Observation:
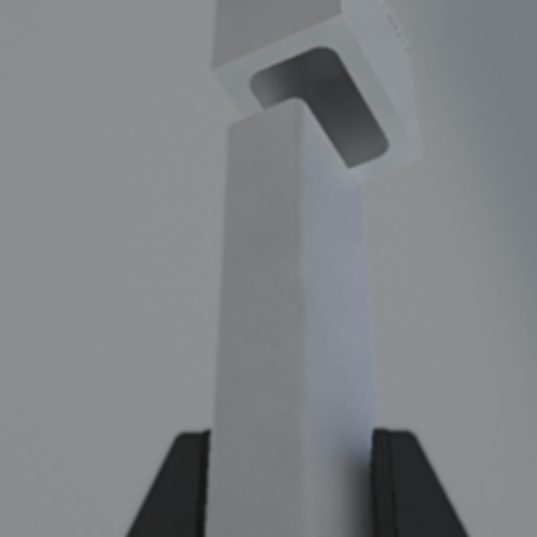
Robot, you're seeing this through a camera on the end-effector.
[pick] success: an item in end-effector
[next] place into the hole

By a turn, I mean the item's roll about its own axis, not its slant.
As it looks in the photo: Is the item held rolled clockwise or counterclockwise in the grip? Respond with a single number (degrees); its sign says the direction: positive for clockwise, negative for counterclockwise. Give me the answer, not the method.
-27.2
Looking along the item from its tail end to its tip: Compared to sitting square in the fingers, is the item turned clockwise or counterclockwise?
counterclockwise
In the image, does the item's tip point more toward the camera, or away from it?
away
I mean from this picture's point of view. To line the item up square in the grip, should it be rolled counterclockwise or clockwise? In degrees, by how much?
27.2° clockwise
